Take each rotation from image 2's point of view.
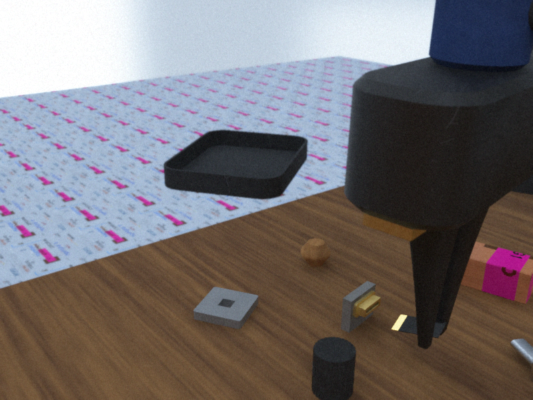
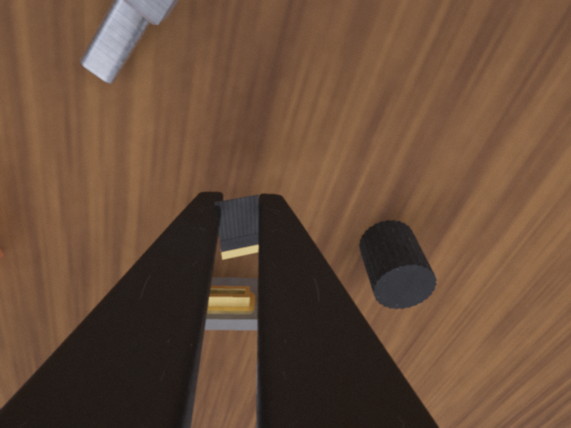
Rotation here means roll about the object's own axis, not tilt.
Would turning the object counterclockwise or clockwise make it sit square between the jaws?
clockwise
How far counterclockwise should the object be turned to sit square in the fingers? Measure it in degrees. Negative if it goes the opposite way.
-14
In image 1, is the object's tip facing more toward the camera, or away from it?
away
